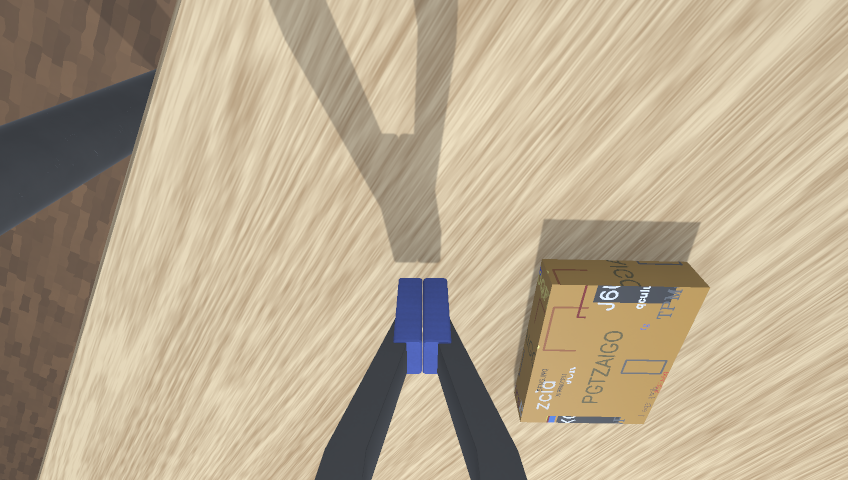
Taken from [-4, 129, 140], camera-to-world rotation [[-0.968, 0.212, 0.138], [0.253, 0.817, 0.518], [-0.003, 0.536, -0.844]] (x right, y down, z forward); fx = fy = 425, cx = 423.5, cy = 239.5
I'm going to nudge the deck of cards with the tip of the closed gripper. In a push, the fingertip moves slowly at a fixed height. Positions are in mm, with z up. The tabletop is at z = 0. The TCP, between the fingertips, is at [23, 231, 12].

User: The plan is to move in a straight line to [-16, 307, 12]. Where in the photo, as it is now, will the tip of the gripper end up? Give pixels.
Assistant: [544, 400]

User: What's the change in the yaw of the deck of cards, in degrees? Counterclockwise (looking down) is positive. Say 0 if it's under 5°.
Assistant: 24

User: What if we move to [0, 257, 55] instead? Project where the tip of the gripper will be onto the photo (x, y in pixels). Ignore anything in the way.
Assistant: [511, 423]

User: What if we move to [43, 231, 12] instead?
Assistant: [374, 303]

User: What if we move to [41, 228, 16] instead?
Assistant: [376, 304]
